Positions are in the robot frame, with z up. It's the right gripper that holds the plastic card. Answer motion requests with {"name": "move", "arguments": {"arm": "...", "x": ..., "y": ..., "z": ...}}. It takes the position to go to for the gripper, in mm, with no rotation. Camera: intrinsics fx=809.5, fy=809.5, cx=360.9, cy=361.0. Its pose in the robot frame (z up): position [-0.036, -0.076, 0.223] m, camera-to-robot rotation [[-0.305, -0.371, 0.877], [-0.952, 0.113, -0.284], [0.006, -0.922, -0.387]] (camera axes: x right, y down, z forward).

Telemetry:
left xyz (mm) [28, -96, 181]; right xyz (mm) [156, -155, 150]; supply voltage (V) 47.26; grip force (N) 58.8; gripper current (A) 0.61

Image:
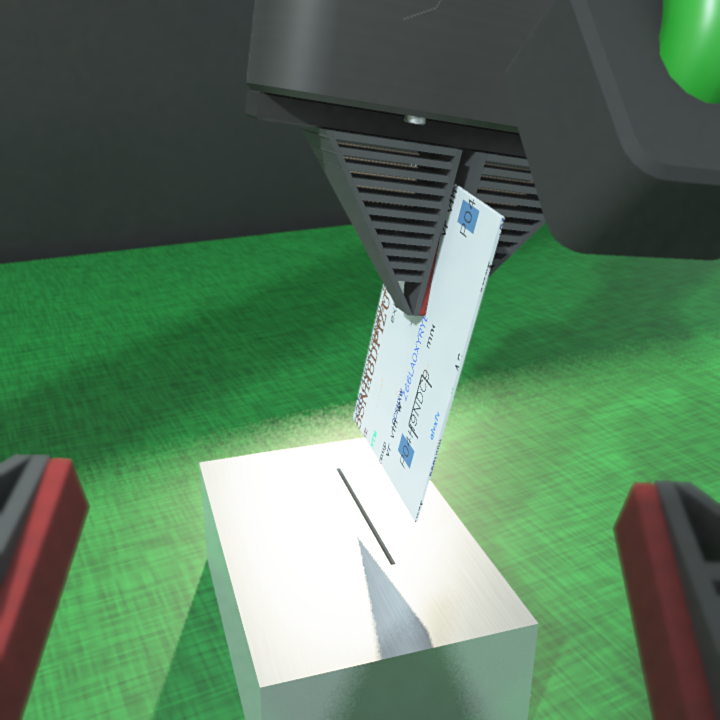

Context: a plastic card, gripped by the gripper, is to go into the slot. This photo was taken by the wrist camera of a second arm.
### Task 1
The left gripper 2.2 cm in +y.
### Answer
{"name": "move", "arguments": {"arm": "left", "x": 28, "y": -74, "z": 181}}
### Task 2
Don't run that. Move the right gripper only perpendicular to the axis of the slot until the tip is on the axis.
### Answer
{"name": "move", "arguments": {"arm": "right", "x": 157, "y": -149, "z": 150}}
